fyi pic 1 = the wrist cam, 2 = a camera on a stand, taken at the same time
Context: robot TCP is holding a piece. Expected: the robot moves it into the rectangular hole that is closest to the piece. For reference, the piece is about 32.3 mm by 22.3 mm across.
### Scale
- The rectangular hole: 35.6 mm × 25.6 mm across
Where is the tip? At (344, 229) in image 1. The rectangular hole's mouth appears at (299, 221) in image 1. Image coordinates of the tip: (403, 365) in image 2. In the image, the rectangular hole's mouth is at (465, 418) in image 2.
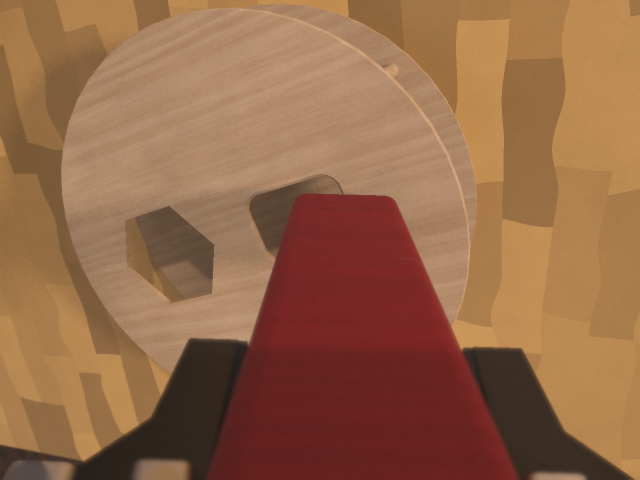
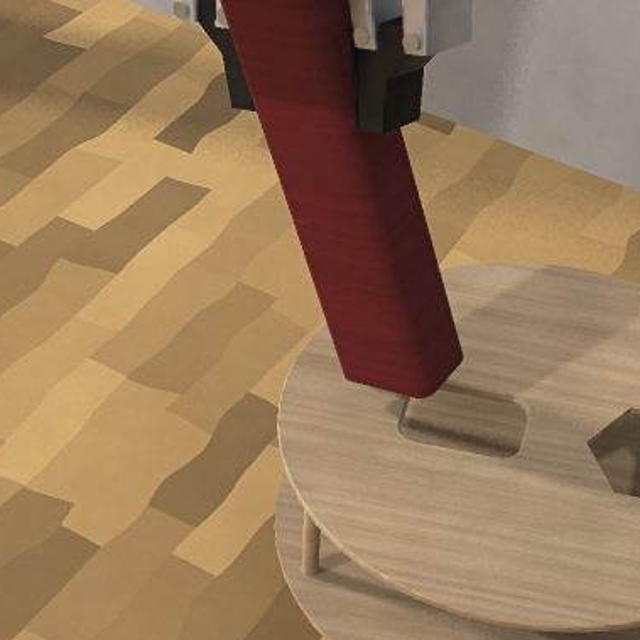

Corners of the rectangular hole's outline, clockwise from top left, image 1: (241, 200), (332, 172), (359, 242), (270, 264)
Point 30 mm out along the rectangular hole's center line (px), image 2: (474, 341)
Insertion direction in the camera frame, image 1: [0.29, -0.41, 0.86]
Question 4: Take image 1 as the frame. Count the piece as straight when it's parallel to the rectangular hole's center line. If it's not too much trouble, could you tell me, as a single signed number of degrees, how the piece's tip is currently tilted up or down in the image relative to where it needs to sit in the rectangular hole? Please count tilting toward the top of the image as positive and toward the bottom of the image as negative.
-7°
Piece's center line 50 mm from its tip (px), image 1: (347, 292)
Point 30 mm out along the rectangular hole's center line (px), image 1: (266, 258)
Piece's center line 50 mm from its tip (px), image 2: (361, 226)
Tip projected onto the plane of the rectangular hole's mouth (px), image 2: (400, 400)
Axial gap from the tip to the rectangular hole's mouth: 14 mm
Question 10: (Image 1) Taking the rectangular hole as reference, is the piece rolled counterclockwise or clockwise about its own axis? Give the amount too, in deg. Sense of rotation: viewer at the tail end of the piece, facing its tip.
Clockwise, 22°
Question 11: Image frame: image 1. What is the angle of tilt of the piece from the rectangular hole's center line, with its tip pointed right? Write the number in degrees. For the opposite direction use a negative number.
-16
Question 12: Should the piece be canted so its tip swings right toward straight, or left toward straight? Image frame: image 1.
Right
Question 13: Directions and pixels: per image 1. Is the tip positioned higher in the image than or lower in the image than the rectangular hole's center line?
Higher
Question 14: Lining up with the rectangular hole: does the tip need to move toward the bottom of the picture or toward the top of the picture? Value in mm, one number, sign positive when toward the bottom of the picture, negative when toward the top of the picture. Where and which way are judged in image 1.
+5
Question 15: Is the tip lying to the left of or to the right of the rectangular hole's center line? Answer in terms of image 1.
Right
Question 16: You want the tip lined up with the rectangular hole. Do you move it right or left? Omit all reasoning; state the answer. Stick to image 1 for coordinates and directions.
Left
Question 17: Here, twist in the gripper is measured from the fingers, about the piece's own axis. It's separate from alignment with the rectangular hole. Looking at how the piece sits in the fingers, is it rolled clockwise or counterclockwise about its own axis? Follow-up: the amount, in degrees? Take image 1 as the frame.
0°
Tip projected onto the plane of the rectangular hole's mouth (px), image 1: (355, 214)
